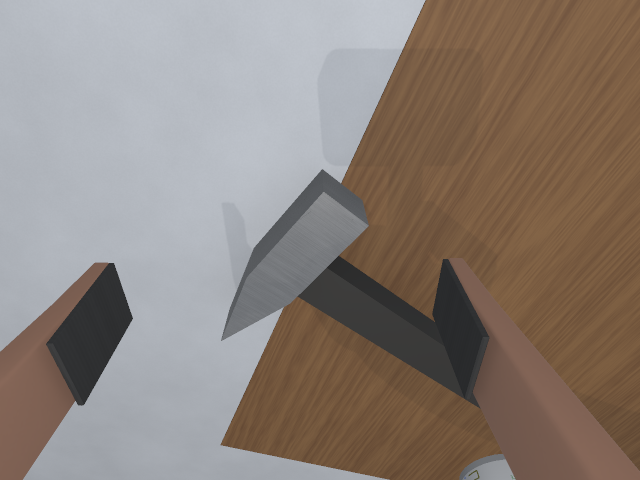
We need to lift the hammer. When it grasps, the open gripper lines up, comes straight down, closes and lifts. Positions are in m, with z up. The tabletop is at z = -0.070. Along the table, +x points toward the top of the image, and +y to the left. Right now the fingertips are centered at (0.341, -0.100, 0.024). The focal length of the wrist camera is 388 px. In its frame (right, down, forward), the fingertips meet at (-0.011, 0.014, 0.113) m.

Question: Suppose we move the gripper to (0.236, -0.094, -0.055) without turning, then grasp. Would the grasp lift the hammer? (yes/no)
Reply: no

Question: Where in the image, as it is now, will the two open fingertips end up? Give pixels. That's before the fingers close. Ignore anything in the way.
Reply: (215, 344) and (365, 342)
